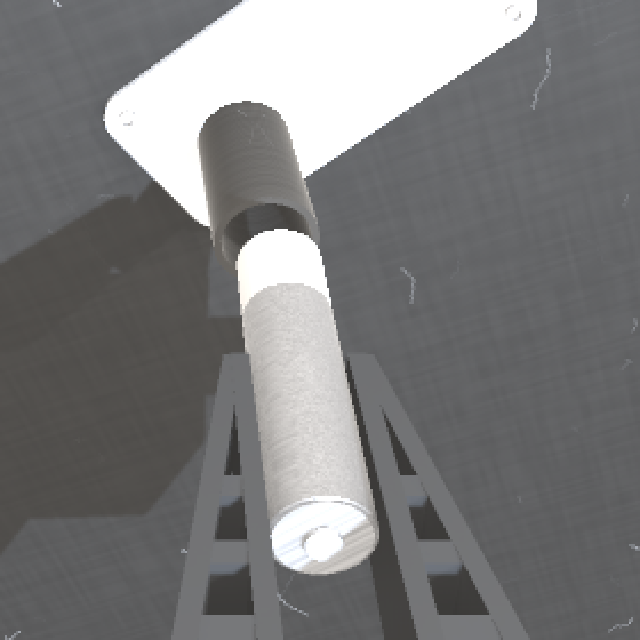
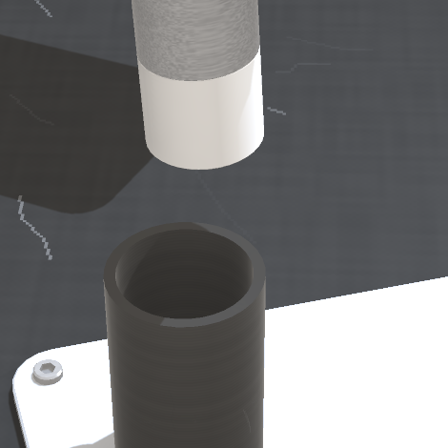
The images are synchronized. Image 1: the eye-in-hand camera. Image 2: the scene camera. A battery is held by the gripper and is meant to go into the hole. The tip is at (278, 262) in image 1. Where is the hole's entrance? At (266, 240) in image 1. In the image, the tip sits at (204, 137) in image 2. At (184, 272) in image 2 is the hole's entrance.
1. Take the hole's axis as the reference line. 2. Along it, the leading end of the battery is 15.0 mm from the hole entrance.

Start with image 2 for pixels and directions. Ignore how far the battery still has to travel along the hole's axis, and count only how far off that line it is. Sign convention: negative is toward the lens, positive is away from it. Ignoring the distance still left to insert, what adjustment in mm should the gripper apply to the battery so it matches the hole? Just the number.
-7.5
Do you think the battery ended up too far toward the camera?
No
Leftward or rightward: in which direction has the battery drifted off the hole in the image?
Rightward
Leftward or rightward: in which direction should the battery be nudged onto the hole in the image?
Leftward
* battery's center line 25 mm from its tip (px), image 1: (297, 379)
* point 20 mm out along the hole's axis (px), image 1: (284, 319)
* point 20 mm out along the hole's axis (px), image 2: (180, 141)
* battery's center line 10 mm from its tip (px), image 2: (199, 67)
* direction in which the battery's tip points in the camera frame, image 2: [0.11, 0.77, 0.63]
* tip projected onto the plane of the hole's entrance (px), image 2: (206, 233)
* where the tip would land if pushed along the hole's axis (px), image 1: (265, 205)
